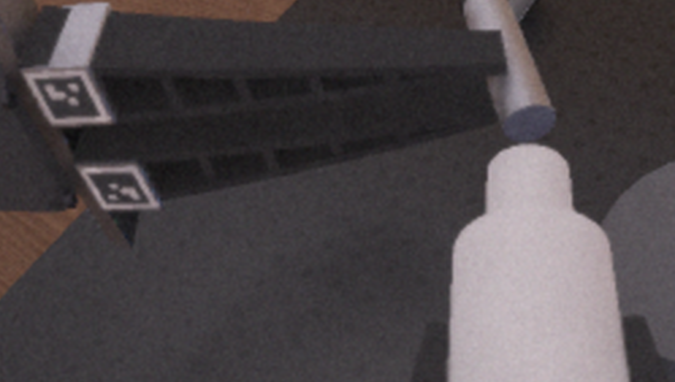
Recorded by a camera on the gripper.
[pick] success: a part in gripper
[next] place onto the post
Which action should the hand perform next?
Swing the part's rear end 12.3° right and 9.9° away from the camera, pivoting on its leading end. Shift the part 3.8 mm right and 0.8 mm away from the camera. Then push it straight on.

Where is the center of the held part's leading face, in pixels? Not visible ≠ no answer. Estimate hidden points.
(528,173)

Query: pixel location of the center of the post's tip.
(529,123)

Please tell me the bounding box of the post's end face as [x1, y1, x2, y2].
[503, 104, 555, 141]

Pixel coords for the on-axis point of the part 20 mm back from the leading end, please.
(531,250)

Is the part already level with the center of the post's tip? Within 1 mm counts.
no

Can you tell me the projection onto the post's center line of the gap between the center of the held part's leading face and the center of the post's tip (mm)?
12.5

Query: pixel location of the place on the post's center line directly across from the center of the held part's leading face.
(547,168)

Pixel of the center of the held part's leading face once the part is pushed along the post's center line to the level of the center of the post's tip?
(511,127)
